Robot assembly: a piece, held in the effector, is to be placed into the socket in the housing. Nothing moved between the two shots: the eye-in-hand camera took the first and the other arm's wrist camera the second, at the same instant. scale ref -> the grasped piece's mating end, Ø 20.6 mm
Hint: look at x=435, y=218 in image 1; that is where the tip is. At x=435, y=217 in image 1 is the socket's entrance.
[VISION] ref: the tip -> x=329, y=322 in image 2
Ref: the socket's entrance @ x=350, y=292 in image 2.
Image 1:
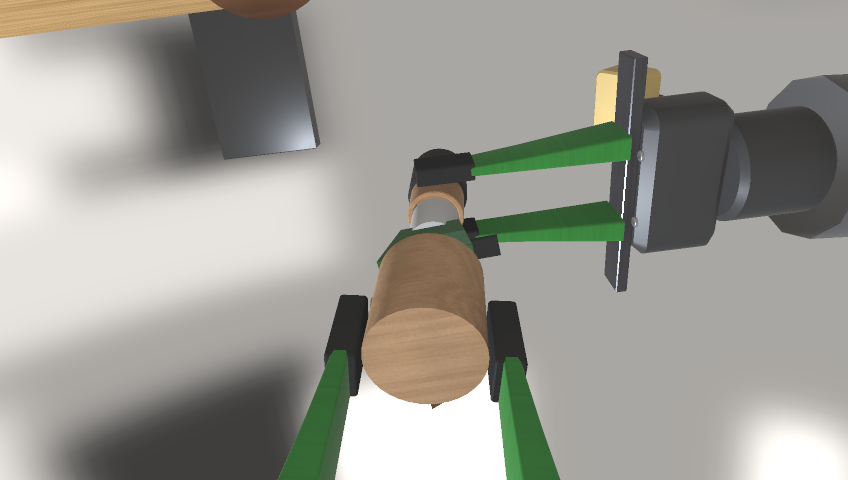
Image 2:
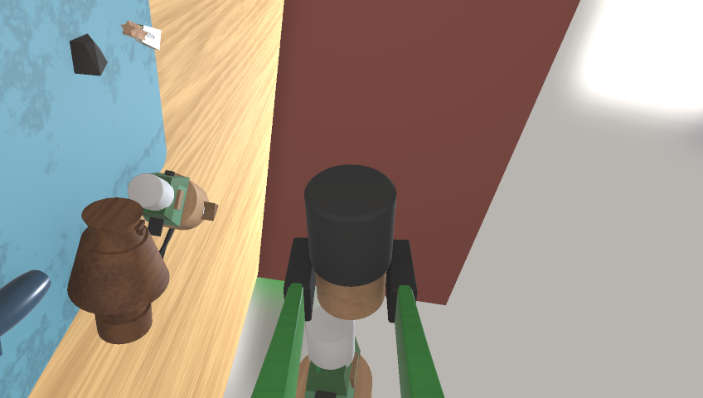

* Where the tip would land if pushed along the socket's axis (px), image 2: x=328, y=295
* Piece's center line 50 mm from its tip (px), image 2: x=333, y=384
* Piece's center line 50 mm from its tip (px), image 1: x=430, y=285
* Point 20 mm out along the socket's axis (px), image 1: x=433, y=238
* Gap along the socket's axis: 17.7 mm
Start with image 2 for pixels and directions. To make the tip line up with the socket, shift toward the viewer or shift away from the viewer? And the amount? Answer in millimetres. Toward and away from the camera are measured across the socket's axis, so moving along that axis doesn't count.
Away, 1.0 mm
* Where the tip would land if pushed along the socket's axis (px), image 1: x=437, y=200
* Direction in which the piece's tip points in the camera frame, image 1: [0.05, -0.51, 0.86]
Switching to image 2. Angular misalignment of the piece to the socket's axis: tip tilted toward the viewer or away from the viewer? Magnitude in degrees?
0°
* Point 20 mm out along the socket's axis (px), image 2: x=351, y=322
